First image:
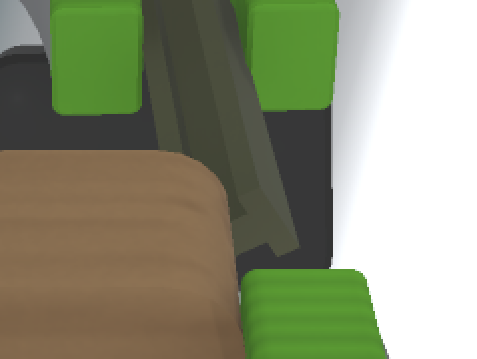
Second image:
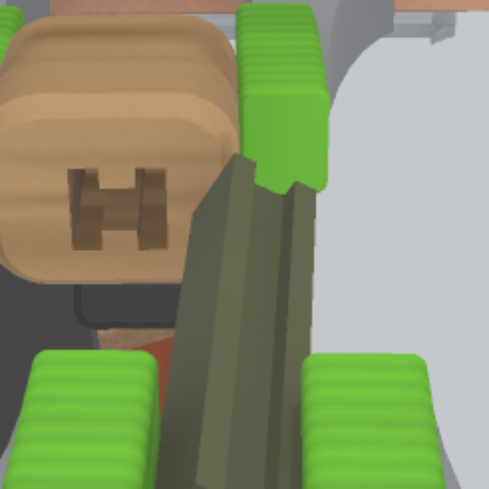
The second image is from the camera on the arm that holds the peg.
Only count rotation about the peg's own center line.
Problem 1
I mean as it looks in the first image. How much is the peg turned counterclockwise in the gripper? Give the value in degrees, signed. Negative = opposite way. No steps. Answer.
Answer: 28
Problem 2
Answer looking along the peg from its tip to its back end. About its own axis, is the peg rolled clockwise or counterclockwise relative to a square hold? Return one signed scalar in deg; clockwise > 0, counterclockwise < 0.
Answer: -28
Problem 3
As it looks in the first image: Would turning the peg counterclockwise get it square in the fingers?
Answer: No
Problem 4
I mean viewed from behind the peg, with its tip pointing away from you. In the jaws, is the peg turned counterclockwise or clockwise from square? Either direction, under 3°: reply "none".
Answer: Clockwise
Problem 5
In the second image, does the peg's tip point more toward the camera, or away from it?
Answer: Away
